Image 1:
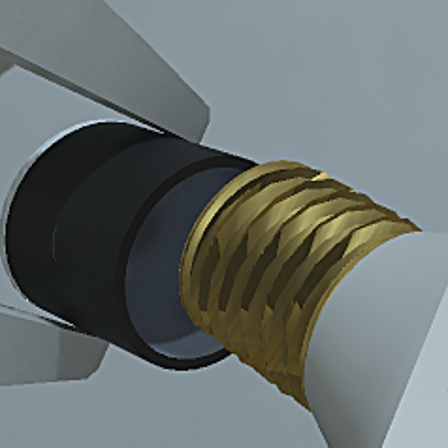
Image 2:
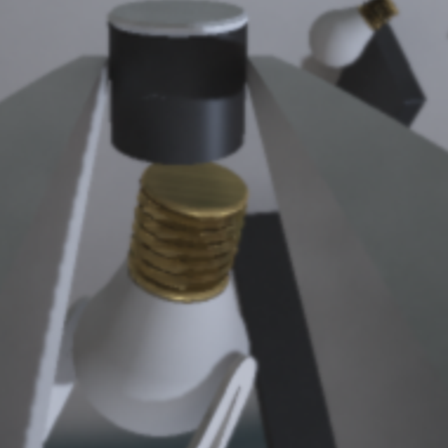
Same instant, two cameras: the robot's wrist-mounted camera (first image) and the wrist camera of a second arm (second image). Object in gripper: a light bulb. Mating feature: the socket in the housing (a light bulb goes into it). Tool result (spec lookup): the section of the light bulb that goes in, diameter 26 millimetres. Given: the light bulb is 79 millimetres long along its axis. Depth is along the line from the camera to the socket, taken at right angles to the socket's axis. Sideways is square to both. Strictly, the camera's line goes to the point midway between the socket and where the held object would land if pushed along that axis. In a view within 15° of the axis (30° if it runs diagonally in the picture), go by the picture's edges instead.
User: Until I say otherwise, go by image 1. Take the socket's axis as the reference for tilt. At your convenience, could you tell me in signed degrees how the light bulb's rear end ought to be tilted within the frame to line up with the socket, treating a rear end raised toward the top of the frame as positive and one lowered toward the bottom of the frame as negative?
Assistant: +9°
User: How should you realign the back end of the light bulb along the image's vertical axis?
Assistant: Tilt it up
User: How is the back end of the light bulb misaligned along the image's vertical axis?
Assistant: Tilted down
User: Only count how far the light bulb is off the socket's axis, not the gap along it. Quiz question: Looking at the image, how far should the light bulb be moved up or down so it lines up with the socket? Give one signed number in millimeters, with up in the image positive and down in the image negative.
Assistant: -4.3 mm
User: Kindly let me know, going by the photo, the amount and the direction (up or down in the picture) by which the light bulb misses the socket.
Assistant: Up, 4.3 mm
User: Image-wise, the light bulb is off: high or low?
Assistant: High
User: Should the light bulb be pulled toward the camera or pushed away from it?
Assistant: pushed
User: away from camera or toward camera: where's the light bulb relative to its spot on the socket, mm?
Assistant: toward camera, 2.4 mm
